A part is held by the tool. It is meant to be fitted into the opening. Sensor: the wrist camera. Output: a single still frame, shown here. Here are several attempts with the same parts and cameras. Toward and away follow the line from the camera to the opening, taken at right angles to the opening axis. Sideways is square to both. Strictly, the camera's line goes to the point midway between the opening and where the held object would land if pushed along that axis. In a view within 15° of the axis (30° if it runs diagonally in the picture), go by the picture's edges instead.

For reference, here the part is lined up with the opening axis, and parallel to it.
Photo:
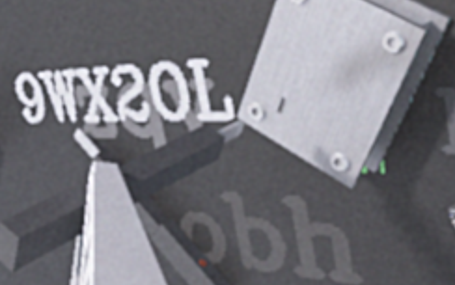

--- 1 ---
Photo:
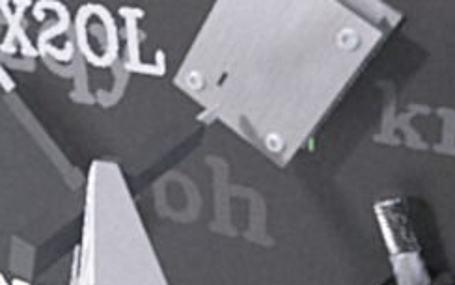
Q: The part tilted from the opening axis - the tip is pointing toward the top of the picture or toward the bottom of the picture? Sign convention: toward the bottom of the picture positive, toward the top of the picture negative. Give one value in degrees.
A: 0.0
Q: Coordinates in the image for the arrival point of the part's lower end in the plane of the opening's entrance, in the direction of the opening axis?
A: [229, 100]

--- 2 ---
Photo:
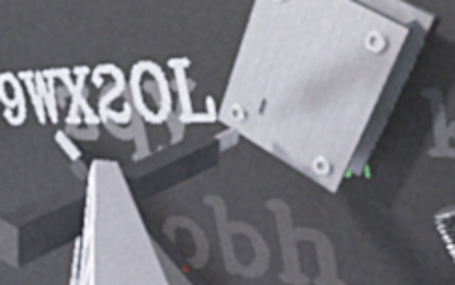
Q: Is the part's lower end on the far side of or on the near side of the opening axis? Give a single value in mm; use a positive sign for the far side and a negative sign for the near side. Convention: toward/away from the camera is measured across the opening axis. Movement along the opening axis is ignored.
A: +4.4
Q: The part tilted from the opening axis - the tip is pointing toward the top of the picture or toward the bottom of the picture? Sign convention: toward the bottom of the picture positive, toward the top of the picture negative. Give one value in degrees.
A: +1.4
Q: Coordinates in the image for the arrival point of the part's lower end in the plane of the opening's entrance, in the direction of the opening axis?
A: [256, 124]

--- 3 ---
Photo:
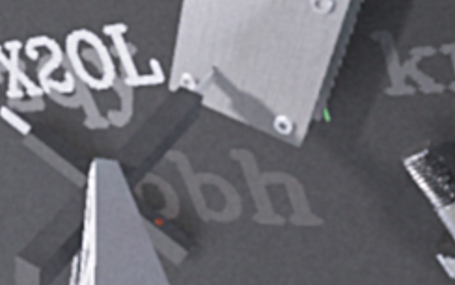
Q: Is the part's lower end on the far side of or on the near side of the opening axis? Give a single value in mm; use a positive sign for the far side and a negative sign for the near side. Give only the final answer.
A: +0.1
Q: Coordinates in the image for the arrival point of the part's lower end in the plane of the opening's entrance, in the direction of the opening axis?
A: [213, 74]

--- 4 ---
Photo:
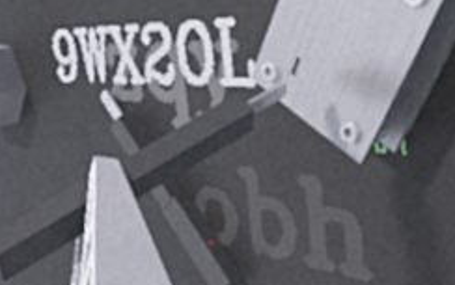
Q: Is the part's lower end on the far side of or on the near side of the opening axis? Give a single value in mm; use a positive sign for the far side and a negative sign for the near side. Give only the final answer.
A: -4.2
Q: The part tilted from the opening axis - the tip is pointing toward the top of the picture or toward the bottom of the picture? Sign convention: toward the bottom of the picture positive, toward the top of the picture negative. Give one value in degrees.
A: -14.6
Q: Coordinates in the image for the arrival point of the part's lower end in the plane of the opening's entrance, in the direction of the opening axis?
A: [313, 80]

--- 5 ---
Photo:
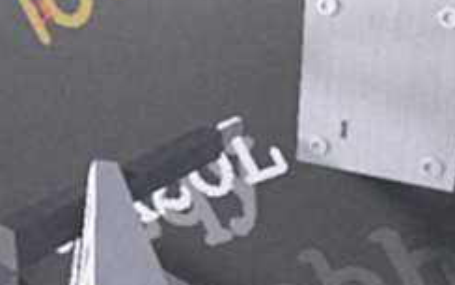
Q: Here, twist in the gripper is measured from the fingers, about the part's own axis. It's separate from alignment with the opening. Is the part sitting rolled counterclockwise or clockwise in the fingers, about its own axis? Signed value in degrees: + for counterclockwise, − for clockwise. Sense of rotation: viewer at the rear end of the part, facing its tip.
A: +16.8
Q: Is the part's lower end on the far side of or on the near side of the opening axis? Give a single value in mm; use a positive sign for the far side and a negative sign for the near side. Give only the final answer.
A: +17.3
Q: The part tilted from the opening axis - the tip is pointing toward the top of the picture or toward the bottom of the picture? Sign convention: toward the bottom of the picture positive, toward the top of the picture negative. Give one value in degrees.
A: +7.5
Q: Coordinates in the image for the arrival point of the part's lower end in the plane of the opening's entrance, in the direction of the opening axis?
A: [251, 118]

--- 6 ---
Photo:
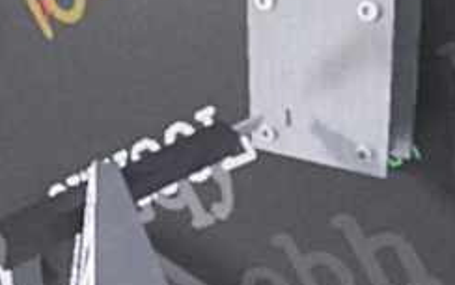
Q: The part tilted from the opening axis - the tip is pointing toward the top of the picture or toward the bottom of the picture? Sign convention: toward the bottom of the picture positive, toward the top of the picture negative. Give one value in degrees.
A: +4.3
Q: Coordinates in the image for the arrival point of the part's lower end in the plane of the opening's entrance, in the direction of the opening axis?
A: [285, 105]

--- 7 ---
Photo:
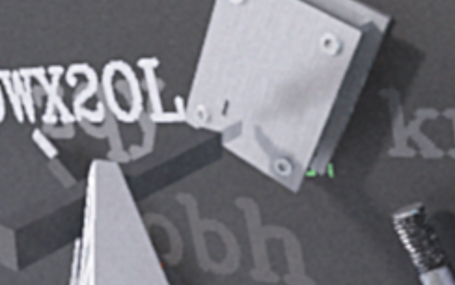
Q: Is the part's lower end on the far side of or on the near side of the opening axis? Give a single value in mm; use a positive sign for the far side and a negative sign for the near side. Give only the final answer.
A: -4.7
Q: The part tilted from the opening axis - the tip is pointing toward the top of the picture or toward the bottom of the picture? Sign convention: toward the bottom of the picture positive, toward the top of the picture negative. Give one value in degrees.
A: +0.9
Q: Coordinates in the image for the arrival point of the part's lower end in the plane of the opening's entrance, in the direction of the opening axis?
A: [249, 122]
